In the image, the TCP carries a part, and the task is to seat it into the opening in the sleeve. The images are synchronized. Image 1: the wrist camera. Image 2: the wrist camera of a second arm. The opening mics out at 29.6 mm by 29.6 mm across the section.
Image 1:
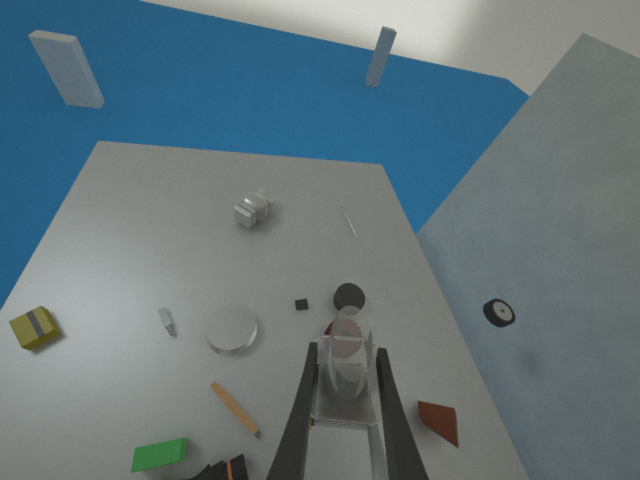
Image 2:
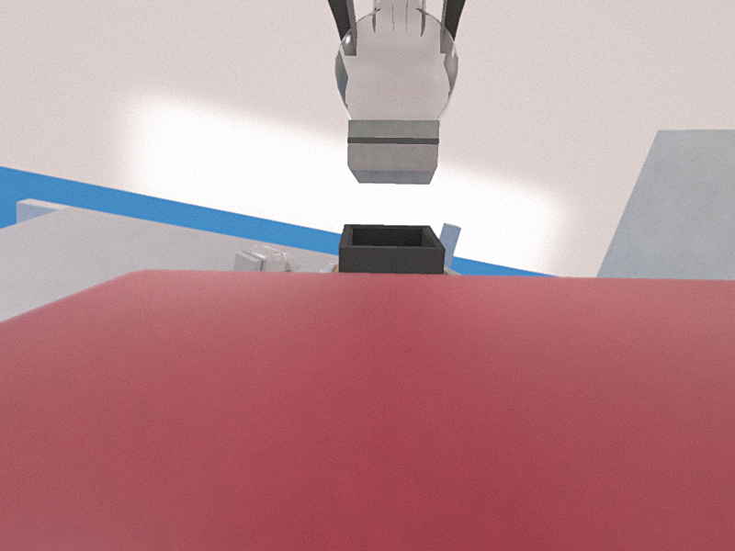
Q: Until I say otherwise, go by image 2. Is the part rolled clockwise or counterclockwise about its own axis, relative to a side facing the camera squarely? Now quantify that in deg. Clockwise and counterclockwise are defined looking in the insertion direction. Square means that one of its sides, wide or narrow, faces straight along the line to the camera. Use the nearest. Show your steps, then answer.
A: Across its tip, its midline runs from (354, 177) to (431, 178)
Square to the camera, that would run from (354, 177) to (431, 179)
So it's rolled about 2° clockwise
So: Clockwise, 2°
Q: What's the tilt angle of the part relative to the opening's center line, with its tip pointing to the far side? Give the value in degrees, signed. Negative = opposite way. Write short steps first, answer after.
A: If it were straight, the part would be seen about 84° from end-on
It's seen about 100° from end-on
Its tail end leans 100 - 84 = 16° to the far side, so its tip points to the near side
So: -16
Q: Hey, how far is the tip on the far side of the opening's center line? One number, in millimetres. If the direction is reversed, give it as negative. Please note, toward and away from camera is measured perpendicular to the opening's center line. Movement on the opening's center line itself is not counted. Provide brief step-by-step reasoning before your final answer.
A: Tip at (392, 178), opening at (389, 235)
Gap along the axis ≈ 22.2 mm
Pushed straight in, it lands at (390, 238)
Its miss has a component of 3.6 px to the near side
Scale that way ≈ 0.66 px/mm
Offset = 3.6 / 0.66 = 5.5 mm
So: -5.5
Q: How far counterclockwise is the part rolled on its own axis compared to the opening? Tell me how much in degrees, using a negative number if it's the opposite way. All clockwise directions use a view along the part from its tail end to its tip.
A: -6
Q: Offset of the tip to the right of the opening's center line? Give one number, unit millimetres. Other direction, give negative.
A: 0.5
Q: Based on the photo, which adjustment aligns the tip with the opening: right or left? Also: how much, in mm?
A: Left, 0.5 mm
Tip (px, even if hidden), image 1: (340, 400)
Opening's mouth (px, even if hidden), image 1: (337, 392)
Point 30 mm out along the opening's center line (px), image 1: (340, 389)
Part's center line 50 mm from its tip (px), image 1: (347, 361)
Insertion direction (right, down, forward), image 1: [0.00, 0.57, 0.82]
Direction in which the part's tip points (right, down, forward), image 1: [-0.02, 0.78, 0.63]
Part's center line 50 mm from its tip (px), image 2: (398, 32)
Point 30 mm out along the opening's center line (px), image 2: (392, 154)
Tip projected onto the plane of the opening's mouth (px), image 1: (338, 402)
